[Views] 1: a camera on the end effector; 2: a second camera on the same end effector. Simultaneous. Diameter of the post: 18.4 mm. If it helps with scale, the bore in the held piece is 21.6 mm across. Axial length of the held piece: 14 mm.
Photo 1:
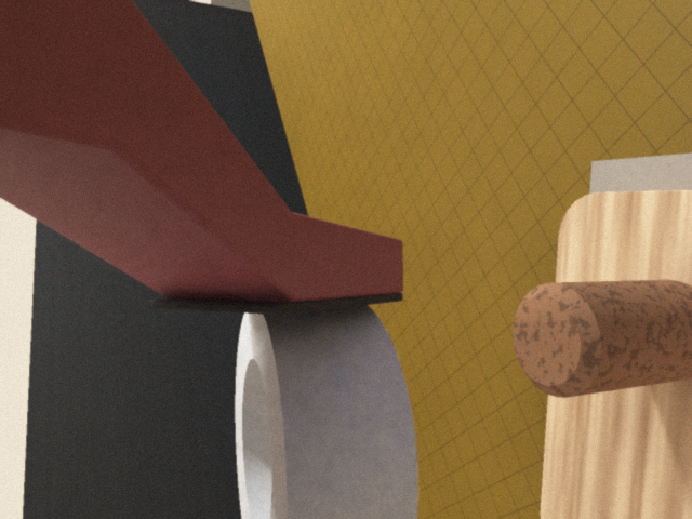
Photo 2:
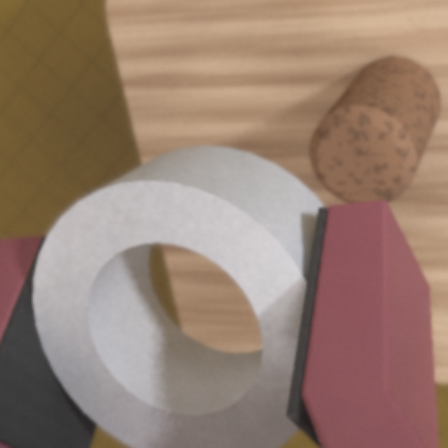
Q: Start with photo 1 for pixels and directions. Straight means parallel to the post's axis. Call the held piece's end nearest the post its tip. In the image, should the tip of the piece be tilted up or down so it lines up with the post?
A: up

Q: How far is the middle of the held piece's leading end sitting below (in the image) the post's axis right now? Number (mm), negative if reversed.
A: 10.1

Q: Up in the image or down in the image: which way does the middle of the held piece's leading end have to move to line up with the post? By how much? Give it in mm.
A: Up, 10.1 mm

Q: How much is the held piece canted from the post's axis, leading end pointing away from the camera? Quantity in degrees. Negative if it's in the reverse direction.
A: -6

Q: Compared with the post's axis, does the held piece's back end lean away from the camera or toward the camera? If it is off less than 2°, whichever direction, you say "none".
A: Away
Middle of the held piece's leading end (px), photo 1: (359, 434)
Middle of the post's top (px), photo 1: (544, 340)
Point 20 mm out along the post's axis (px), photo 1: (441, 349)
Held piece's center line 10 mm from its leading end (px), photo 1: (286, 442)
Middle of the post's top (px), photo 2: (359, 162)
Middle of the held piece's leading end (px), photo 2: (224, 278)
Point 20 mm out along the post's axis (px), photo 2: (326, 219)
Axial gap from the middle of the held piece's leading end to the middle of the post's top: 33.6 mm
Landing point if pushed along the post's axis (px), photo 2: (302, 171)
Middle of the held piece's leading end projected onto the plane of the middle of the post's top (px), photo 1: (547, 405)
